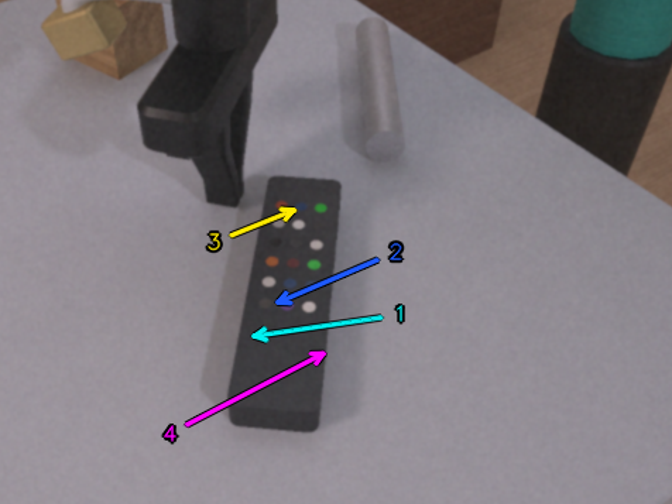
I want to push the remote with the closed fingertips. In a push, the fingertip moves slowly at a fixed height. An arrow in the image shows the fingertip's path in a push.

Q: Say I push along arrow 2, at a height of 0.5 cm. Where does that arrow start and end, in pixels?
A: From (377, 260) to (278, 302)

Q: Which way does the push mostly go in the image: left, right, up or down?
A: left

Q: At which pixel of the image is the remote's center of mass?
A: (290, 289)

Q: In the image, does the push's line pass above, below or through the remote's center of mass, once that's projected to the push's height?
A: Through it

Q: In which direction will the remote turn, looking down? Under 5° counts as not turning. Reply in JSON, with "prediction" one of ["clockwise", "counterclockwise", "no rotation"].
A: {"prediction": "no rotation"}
